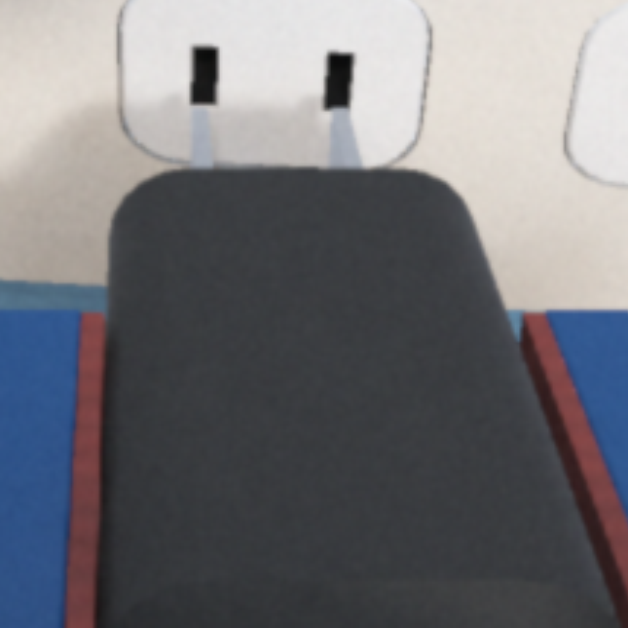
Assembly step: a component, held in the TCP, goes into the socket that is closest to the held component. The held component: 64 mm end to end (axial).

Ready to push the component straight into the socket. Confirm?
No. Swing the component's rear end 5° left and 13° away from the camera, pivoting on its tip. Shift the component 0.7 mm toward the camera. Then slide it straight in.

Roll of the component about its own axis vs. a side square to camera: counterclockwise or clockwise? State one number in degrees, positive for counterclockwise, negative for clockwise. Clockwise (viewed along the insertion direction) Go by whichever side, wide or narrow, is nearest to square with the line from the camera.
-9
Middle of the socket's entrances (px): x=271, y=79
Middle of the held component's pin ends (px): x=268, y=136
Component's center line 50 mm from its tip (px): x=333, y=552
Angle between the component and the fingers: 0°
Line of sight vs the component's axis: 31°
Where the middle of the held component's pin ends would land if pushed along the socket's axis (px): x=269, y=84
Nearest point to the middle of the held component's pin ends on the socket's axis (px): x=270, y=130
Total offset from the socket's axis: 0.7 mm
